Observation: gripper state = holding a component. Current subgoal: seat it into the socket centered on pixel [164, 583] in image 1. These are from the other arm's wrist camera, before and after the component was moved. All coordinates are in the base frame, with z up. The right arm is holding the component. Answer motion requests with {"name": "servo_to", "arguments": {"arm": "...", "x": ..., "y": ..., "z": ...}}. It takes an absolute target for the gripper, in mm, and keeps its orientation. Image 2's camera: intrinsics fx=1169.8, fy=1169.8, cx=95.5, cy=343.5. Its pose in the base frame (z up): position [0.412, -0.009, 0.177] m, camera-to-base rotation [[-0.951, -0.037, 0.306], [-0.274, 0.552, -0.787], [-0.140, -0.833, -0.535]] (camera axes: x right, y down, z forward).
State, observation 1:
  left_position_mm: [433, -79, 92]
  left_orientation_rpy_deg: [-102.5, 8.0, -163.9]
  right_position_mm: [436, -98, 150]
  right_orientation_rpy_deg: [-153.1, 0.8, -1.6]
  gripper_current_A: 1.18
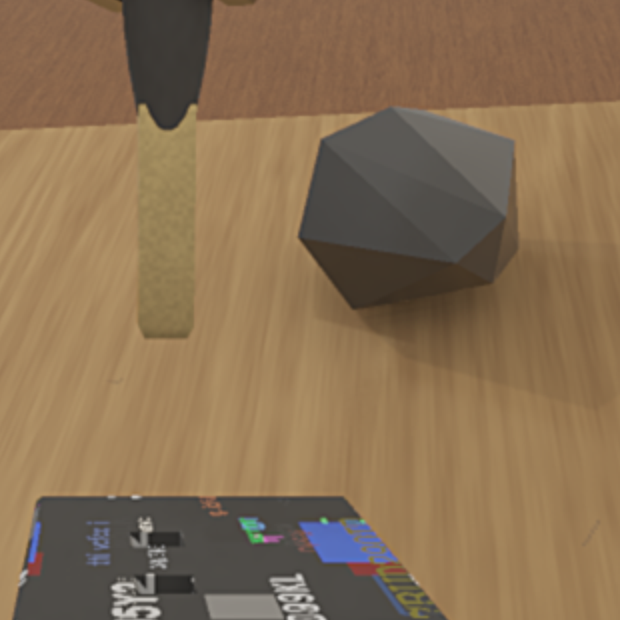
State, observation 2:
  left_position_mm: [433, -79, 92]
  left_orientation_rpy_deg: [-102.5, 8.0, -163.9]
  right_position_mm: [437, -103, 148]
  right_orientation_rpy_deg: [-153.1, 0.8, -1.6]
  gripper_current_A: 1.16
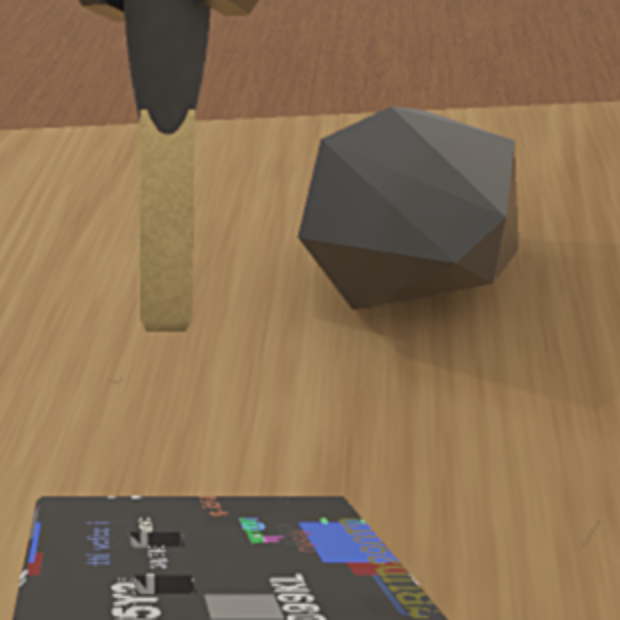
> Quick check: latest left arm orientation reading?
[-102.5, 8.0, -163.9]
